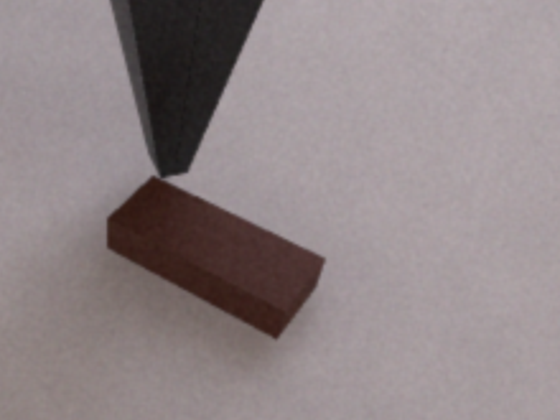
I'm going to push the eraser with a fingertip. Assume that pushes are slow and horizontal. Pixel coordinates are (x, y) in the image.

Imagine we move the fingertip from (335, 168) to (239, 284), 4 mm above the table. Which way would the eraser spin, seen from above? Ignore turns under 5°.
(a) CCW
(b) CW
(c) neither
b
